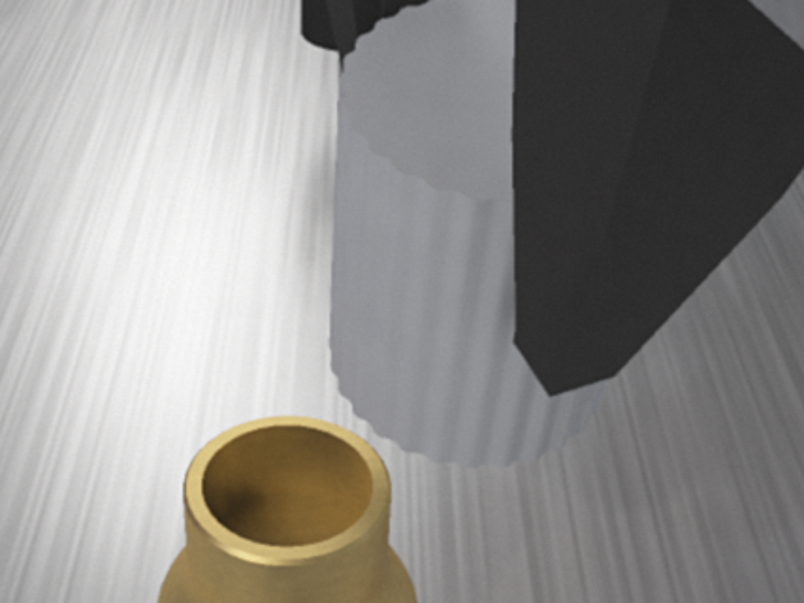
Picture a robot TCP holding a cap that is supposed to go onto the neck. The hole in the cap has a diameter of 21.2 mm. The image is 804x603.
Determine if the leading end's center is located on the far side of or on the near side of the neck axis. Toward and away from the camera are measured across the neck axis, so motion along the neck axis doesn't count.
Far side
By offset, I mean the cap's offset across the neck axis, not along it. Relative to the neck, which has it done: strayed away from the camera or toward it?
away
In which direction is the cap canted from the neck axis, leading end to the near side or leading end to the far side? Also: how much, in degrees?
Far side, 11°
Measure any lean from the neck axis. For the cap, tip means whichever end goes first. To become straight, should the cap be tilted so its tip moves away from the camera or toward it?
It should be tilted so its tip moves toward the camera.
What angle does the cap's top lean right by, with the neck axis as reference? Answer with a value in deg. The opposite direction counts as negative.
1
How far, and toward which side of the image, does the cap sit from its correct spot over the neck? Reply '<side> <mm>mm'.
right 16.3mm
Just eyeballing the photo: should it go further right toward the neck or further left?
It should go further left.
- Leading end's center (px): [467, 353]
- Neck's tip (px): [287, 482]
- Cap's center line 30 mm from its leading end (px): [506, 102]
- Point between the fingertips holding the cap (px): [464, 223]
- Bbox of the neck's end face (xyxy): [182, 412, 391, 562]
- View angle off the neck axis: 46°
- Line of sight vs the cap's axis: 41°
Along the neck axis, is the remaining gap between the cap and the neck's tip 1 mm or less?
No
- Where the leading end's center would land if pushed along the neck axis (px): [460, 429]
